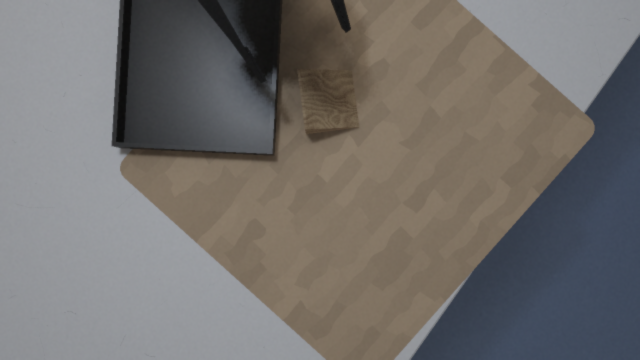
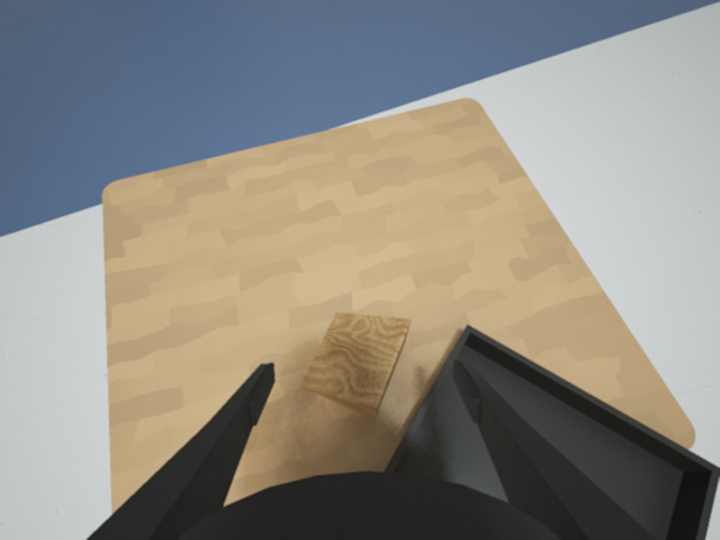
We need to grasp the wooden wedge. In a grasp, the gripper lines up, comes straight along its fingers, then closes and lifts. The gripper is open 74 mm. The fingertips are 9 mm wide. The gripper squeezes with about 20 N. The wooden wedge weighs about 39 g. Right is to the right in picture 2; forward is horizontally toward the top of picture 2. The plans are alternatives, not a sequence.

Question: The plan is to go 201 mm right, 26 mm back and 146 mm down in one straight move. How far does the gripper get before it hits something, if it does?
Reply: About 136 mm

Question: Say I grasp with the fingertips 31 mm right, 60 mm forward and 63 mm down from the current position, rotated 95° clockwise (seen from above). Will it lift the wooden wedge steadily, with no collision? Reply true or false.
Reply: false

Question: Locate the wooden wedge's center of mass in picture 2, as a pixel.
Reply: [364, 362]

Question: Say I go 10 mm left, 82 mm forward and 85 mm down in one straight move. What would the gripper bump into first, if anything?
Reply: Nothing

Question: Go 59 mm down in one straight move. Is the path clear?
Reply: Yes
